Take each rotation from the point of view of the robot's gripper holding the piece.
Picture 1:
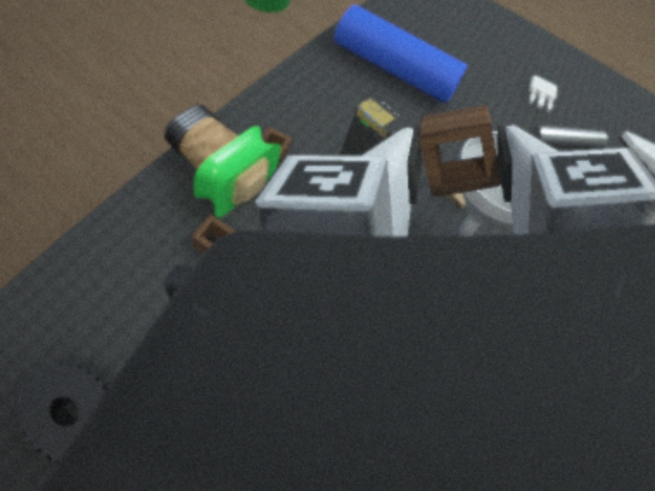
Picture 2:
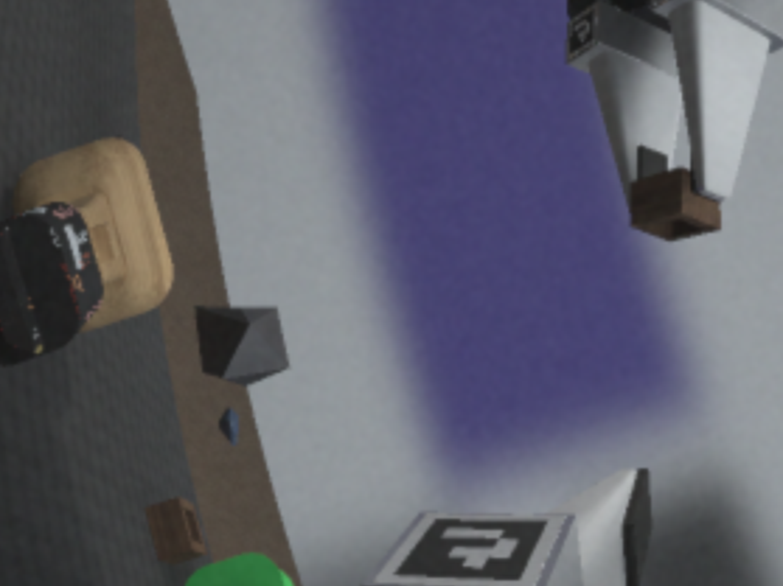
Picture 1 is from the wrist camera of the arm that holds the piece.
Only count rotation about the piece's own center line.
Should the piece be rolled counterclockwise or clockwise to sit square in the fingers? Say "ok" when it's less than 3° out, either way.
clockwise
